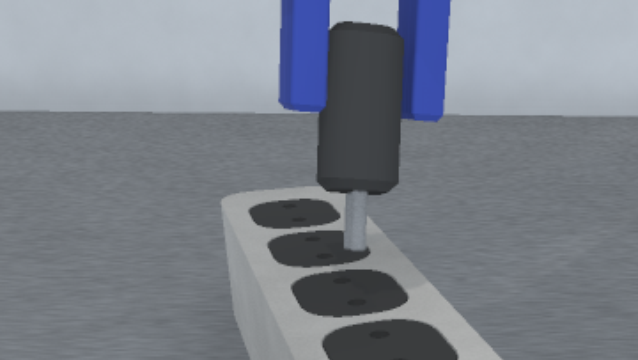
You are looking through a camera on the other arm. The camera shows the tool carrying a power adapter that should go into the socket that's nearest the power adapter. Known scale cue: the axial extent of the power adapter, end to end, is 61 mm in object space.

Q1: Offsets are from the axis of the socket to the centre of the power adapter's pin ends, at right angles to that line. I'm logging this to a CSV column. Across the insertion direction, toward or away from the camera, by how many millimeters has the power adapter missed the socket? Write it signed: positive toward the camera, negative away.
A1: -5.7
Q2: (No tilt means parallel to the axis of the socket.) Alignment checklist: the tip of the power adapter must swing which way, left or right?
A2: right
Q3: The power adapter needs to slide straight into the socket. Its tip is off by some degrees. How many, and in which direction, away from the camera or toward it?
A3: 17 degrees, toward the camera.
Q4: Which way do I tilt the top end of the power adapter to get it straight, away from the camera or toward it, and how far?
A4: Toward the camera, 17 degrees
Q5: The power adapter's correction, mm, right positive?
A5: -2.2 mm
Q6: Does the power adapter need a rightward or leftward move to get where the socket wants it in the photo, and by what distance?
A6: Leftward, 2.2 mm
